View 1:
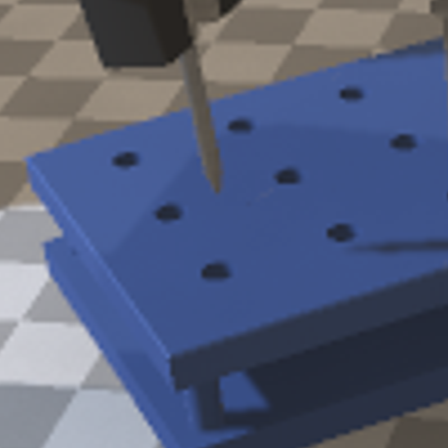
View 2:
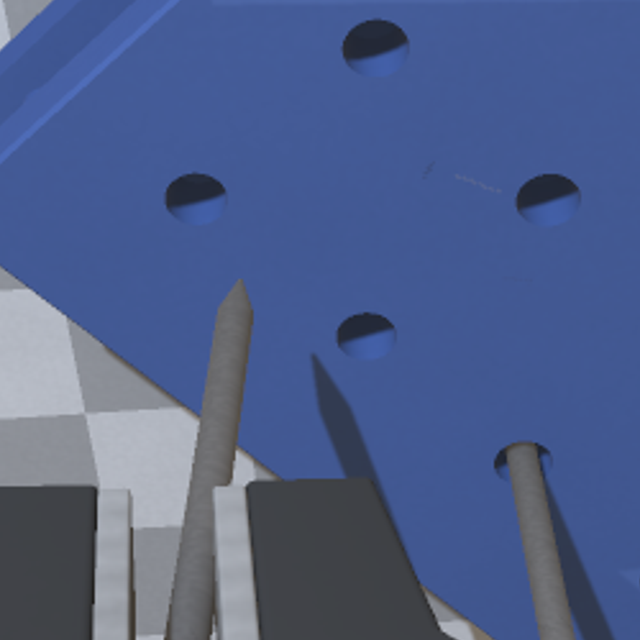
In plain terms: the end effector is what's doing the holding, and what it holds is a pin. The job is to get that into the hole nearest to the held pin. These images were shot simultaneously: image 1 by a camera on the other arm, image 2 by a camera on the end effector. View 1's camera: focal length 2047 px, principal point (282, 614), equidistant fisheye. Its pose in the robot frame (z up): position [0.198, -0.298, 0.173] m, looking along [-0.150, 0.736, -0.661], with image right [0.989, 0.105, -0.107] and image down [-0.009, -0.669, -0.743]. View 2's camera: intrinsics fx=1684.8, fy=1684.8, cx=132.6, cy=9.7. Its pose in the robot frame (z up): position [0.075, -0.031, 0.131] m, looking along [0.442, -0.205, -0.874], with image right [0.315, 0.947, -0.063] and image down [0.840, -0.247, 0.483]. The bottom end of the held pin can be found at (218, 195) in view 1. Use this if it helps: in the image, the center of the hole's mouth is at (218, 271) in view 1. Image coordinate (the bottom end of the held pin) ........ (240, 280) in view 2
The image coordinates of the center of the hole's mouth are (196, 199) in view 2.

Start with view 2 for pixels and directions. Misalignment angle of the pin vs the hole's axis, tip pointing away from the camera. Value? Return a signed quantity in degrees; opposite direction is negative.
+1
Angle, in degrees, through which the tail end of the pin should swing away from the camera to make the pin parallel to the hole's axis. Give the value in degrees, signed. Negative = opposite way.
+1
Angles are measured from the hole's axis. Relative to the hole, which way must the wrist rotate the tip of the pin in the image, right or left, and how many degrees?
Left, 5 degrees
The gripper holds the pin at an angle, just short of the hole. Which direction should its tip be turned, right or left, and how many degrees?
Left, 5 degrees
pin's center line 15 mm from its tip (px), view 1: (199, 104)
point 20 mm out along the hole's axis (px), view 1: (199, 147)
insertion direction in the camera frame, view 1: [0.11, 0.74, 0.66]
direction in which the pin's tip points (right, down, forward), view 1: [0.16, 0.69, 0.71]
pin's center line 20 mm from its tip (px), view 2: (212, 472)
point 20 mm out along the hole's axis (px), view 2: (187, 368)
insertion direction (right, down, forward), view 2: [0.06, -0.48, 0.87]
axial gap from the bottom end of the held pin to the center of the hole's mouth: 10 mm
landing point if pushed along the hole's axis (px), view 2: (241, 198)
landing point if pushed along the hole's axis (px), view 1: (227, 258)
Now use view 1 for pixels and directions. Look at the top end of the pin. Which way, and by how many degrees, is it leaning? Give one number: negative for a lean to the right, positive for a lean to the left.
+3°
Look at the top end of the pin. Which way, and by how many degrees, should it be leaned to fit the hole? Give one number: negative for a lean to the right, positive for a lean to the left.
-3°
